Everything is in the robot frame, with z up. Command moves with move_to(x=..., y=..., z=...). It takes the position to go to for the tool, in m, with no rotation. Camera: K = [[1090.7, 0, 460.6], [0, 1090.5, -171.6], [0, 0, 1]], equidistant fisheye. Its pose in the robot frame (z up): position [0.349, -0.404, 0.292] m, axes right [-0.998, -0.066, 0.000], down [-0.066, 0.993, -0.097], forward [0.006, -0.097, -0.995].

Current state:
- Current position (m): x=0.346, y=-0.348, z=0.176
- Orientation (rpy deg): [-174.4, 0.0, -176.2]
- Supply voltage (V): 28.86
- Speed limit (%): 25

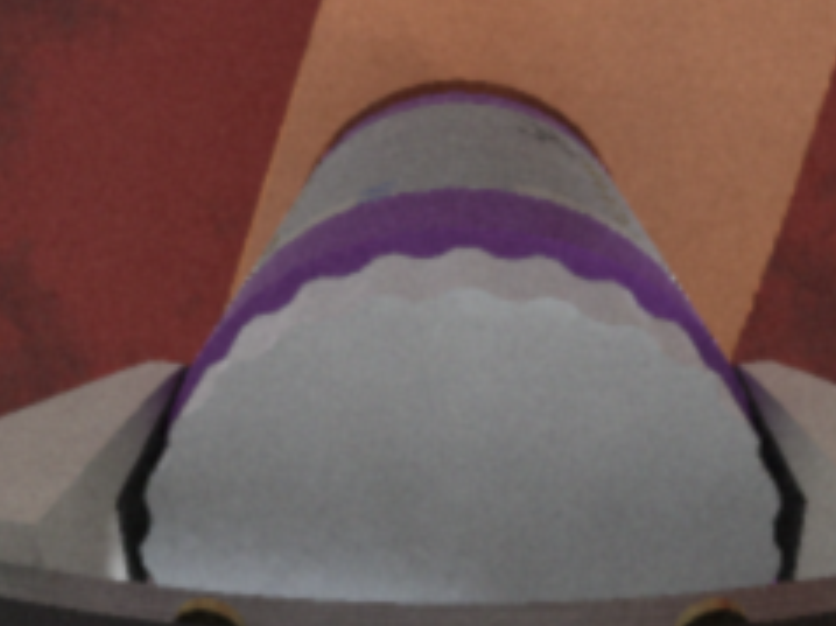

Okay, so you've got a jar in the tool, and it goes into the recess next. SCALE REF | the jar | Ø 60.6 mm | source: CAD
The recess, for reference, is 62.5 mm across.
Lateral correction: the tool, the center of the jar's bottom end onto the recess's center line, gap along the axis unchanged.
move_to(x=0.346, y=-0.348, z=0.176)
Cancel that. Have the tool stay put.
move_to(x=0.346, y=-0.348, z=0.176)
